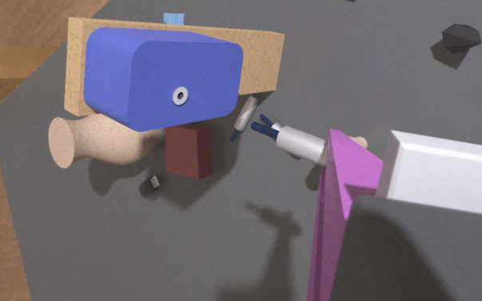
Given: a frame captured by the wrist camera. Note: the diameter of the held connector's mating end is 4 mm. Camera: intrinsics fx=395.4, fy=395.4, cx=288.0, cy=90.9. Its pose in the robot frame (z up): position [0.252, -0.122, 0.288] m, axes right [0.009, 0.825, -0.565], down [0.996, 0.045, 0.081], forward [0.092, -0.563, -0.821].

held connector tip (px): (252, 125)
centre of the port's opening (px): (180, 95)
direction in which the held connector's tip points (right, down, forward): [-0.81, -0.26, 0.53]
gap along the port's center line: 52 mm
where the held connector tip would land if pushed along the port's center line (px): (179, 96)
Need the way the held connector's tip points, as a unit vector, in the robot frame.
[-0.21, -0.98, 0.00]
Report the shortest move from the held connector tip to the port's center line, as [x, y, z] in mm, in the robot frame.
[0.0, 0.0, -0.8]
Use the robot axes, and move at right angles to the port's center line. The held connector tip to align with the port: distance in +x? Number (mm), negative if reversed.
0
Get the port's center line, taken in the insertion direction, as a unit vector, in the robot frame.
[-0.21, -0.98, 0.00]
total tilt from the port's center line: 0 deg
